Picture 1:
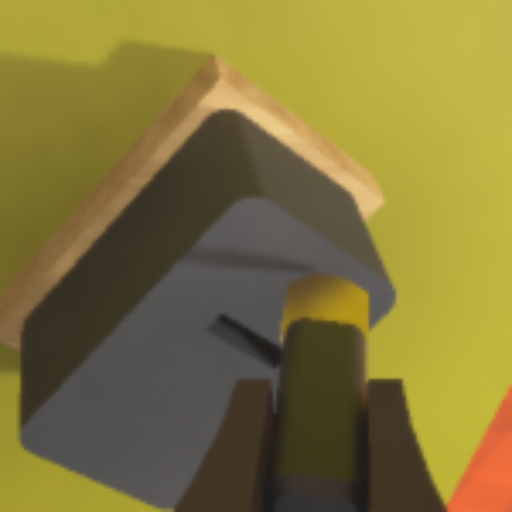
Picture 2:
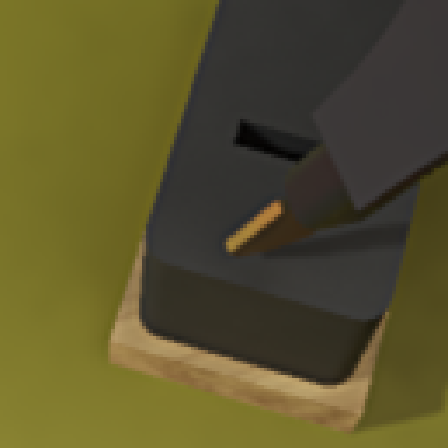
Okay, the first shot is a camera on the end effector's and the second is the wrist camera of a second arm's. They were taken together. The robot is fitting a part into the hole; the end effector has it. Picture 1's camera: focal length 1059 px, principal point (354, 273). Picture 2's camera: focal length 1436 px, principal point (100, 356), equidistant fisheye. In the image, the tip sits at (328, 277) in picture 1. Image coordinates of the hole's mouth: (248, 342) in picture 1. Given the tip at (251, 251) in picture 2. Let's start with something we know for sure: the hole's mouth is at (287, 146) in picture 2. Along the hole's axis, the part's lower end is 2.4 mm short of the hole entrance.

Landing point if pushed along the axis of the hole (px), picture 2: (250, 256)
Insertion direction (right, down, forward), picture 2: [-0.01, 0.33, 0.94]
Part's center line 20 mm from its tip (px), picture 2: (295, 218)
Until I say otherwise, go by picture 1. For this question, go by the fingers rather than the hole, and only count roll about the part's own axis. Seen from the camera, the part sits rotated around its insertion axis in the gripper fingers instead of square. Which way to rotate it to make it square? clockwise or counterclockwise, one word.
counterclockwise
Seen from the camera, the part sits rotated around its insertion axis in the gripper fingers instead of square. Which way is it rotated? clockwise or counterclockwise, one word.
clockwise
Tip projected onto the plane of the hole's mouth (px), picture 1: (325, 271)
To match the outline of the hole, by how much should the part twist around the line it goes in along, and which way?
Clockwise, 34.9°.
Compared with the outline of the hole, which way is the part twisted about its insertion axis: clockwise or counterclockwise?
It's twisted counterclockwise.
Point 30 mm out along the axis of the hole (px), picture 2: (307, 71)
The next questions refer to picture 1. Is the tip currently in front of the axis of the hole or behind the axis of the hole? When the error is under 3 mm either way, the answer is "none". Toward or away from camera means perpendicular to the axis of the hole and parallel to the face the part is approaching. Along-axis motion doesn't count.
In front
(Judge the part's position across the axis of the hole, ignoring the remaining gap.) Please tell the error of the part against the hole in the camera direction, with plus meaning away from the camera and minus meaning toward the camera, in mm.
-14 mm
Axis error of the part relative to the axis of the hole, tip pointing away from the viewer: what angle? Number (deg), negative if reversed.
14.7
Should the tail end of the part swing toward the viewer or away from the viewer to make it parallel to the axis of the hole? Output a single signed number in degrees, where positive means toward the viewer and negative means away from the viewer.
-14.7
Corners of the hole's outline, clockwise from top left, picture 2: (240, 119), (342, 148), (335, 173), (232, 144)
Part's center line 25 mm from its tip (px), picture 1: (325, 327)
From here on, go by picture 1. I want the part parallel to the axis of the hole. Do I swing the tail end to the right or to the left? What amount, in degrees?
10.4° right
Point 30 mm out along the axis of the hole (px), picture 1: (269, 429)
